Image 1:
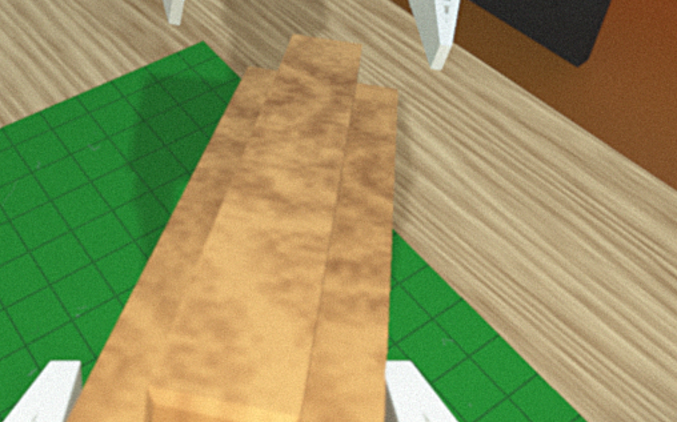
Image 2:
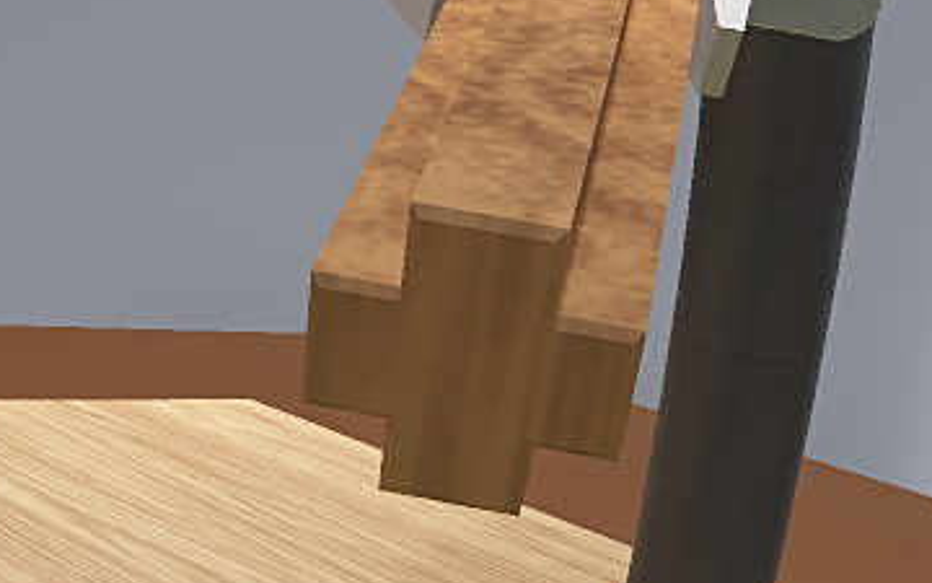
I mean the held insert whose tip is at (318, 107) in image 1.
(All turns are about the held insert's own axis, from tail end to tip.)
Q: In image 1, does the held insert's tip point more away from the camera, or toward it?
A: away
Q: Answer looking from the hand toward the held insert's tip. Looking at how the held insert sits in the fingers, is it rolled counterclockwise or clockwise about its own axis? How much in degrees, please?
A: clockwise, 5°
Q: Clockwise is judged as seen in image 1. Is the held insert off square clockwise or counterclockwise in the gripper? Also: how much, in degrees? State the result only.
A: clockwise, 5°
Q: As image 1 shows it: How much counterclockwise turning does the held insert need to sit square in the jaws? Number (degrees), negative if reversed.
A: +5
